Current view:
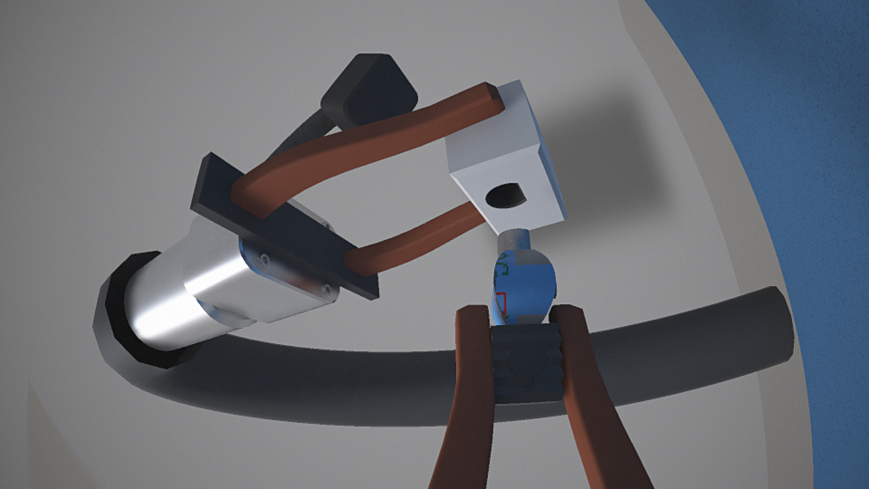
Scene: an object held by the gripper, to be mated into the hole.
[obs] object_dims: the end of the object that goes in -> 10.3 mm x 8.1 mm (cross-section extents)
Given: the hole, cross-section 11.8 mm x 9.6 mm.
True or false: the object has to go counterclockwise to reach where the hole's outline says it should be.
True.
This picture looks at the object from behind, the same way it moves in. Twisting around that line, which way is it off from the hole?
Clockwise.
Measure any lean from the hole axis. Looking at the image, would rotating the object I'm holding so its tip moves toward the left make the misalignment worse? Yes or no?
No
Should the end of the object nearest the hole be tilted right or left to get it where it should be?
left
